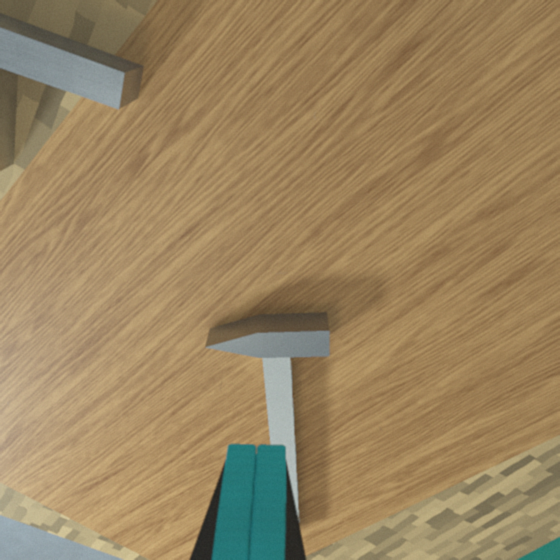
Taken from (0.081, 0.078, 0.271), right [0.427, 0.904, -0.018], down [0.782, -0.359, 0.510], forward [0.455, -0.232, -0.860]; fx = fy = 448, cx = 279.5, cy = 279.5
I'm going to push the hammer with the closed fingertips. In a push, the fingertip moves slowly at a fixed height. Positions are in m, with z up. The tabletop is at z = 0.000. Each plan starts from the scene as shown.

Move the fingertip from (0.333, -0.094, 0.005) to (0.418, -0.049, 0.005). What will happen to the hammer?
It slides, and turns counterclockwise by about 20° (seen from above).

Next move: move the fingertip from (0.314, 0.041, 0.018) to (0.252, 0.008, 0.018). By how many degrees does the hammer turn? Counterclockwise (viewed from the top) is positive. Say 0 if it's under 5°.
24

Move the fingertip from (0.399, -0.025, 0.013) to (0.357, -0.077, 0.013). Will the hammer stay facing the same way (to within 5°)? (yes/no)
no
